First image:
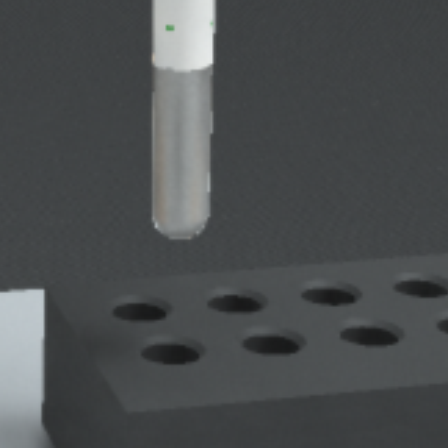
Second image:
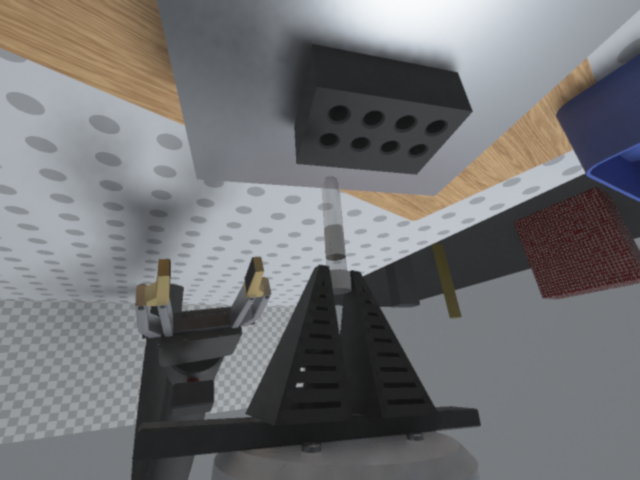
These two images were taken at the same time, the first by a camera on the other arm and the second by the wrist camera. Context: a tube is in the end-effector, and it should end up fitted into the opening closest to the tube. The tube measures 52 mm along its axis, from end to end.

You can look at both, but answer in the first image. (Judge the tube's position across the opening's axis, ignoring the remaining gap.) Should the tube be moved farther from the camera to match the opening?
Yes
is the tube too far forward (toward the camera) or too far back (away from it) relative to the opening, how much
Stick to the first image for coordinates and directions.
too far forward, 2.9 mm
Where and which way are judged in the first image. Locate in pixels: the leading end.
[179, 237]
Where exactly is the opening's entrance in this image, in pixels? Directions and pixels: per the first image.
[170, 349]
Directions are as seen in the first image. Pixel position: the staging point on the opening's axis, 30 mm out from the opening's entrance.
[180, 154]
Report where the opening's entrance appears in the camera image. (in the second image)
[328, 141]
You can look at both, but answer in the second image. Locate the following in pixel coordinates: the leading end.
[329, 178]
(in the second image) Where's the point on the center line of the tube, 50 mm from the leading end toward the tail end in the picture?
[337, 287]
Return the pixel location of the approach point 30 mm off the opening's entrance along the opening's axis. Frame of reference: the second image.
[335, 196]
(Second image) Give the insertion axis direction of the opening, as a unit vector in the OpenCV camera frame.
[-0.08, -0.92, 0.39]
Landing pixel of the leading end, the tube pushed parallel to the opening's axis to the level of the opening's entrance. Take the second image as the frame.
[326, 145]
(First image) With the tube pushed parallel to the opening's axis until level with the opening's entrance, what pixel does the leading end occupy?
[173, 357]
